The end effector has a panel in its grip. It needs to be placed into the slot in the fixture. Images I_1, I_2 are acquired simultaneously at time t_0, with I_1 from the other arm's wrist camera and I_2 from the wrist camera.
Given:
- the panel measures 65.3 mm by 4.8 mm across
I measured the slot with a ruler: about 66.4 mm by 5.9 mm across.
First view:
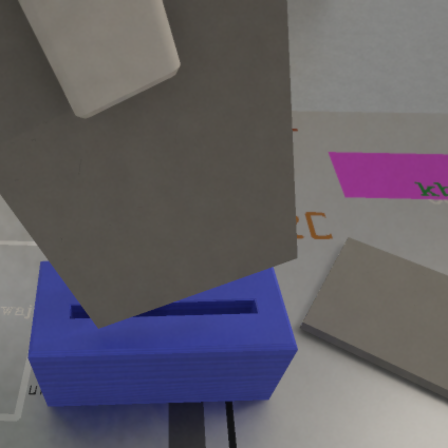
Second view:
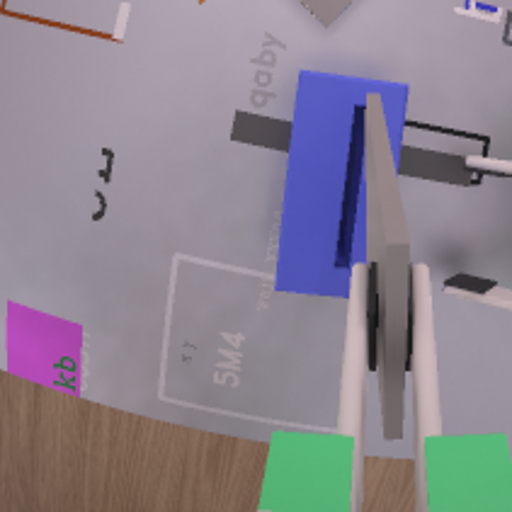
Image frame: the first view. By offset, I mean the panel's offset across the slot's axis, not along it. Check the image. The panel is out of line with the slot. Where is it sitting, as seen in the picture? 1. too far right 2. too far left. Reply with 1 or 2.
1
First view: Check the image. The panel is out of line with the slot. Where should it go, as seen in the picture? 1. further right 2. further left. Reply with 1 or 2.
2
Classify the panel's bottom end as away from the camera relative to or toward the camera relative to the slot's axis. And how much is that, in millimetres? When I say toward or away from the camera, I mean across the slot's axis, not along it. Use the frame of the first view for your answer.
Toward, 3.9 mm
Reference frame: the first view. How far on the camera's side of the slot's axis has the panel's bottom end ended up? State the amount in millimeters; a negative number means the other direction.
3.9
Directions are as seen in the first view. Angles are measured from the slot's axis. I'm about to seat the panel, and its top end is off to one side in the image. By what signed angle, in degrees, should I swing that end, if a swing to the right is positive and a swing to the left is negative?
18°
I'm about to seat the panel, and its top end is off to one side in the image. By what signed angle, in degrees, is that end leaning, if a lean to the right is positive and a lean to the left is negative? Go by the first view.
-18°
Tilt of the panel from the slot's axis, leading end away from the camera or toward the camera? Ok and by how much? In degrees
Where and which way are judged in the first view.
Away, 3°
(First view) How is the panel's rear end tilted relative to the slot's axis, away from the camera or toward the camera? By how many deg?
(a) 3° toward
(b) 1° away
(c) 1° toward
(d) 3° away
a
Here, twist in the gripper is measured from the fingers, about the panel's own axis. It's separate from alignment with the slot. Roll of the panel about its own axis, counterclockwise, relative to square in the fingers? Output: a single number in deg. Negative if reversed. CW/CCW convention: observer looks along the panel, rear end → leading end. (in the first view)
0
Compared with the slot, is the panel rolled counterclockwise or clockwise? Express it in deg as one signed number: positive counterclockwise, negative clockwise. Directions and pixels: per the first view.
9
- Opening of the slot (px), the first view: (163, 308)
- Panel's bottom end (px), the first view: (192, 289)
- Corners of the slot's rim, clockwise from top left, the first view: (70, 304), (255, 299), (258, 312), (69, 318)
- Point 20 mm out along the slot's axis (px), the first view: (166, 270)
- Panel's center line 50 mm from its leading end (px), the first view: (144, 157)
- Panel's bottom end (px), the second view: (372, 177)
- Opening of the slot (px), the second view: (351, 189)
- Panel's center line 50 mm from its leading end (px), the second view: (382, 256)
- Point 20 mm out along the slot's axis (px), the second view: (355, 198)
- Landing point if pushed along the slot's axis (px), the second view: (367, 171)
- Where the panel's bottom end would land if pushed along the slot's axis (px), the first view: (187, 320)
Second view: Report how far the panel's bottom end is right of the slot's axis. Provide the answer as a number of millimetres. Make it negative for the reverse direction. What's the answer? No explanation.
6.4
